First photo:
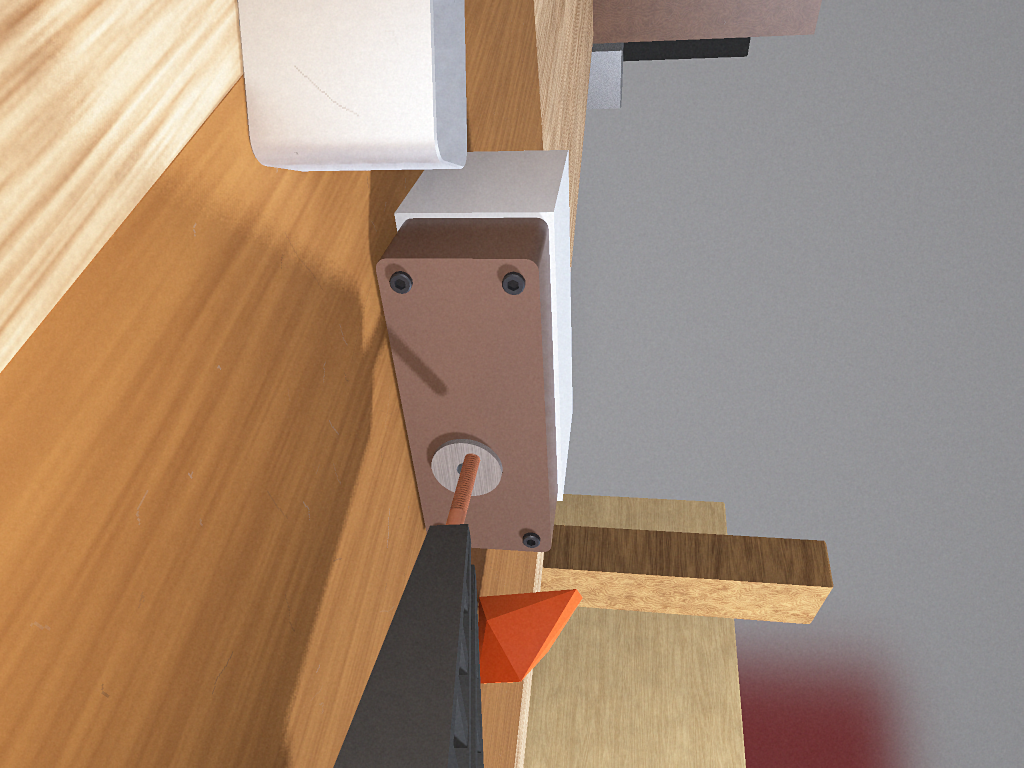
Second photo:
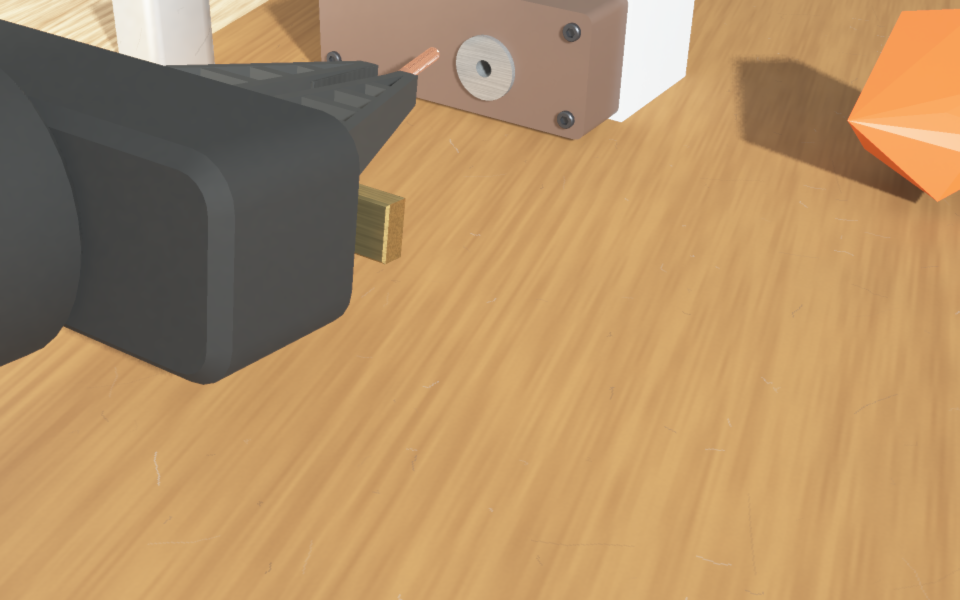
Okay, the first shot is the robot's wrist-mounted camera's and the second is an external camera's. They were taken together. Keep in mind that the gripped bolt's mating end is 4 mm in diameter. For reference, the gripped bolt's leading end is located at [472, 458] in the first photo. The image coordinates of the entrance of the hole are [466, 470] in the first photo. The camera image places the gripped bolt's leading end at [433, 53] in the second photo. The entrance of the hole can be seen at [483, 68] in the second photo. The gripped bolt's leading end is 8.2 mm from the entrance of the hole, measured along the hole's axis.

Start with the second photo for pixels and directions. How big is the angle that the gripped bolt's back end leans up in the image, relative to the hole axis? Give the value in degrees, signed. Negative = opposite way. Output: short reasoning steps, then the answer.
Leading end at [433, 53]
10 mm back along its center line: [417, 65]
If it were straight, that would be at [413, 63]
The difference has a component of 3.5 px down in the image
At about 3.71 px/mm, that's 3.5 / 3.71 = 0.9 mm
Its back end leans asin(0.9 / 10) = 5° that way, so its leading end points up in the image
Answer: -5
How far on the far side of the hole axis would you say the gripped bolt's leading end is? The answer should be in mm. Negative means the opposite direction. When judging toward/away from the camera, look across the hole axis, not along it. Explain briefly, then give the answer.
The second photo: leading end at [433, 53], hole at [483, 68]
The first photo: leading end at [472, 458], hole at [466, 470]
Let g be the gap along the axis, d the offset away from the second photo's camera, and s the offset downward in the second photo
s ≈ -10.2 mm
In the second photo it looks 10.4 mm out along the axis: 0.6 g + 0.8 d + 0.02 s = 10.4
In the first photo it looks -3.2 mm out along the axis: 0.7 g - 0.44 d + 0.56 s = -3.2
Solving: g = 8.1 mm, d = 7.2 mm
Answer: +7.2
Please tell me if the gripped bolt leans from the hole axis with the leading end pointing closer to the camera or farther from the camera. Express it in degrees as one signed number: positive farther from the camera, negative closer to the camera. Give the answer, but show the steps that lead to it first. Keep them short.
If it were straight, the gripped bolt would be seen about 38° from end-on
It's seen about 34° from end-on
Its back end leans 38 - 34 = 4° closer to the camera, so its leading end points farther from the camera
Answer: +4
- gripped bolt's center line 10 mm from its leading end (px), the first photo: [463, 490]
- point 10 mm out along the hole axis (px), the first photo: [458, 497]
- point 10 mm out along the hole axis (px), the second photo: [464, 79]
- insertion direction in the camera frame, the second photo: [0.53, -0.43, 0.73]
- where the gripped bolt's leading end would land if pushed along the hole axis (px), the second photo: [449, 45]
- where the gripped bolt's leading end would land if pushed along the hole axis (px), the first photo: [478, 436]
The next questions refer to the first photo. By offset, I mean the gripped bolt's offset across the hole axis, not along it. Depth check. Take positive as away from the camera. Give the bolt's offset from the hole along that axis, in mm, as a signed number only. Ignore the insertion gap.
-12.4
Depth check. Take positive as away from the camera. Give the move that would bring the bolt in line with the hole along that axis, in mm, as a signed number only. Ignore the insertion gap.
+12.4
